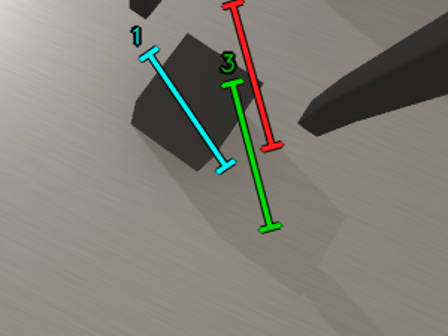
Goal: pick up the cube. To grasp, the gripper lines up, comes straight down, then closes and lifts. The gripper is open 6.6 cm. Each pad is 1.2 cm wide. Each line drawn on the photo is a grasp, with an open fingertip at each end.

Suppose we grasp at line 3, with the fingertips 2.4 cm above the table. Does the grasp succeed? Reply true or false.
false
